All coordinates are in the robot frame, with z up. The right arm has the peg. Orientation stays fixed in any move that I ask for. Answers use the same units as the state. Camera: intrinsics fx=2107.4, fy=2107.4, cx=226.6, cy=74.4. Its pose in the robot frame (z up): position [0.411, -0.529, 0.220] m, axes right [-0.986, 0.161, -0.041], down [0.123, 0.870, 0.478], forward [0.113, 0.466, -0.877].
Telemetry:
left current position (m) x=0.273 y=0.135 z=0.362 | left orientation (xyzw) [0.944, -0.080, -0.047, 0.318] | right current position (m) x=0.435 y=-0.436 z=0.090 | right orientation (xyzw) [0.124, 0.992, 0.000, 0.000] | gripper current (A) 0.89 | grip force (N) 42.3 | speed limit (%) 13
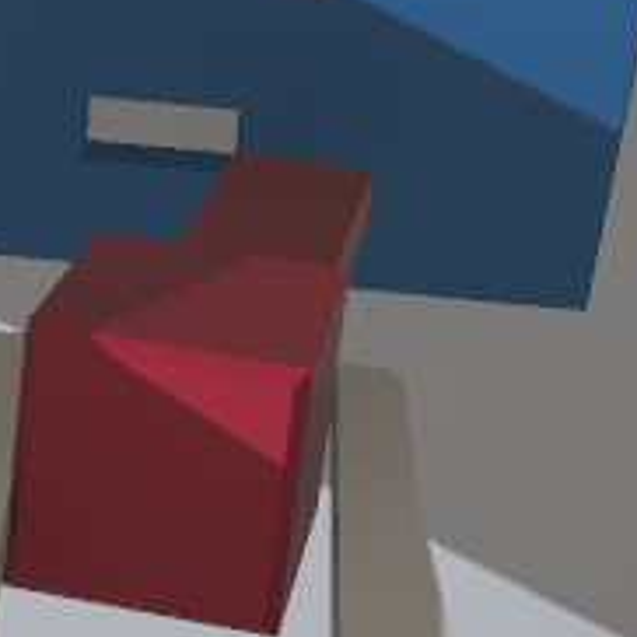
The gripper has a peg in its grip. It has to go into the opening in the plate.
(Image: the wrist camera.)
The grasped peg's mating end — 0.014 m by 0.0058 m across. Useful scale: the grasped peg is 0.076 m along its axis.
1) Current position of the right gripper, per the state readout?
x=0.435 y=-0.436 z=0.090
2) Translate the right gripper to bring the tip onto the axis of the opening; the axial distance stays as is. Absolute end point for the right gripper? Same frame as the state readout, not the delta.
x=0.450 y=-0.440 z=0.090
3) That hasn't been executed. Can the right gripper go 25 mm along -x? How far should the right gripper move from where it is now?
x=-0.025 y=0.000 z=0.000
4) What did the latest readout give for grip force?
42.3 N
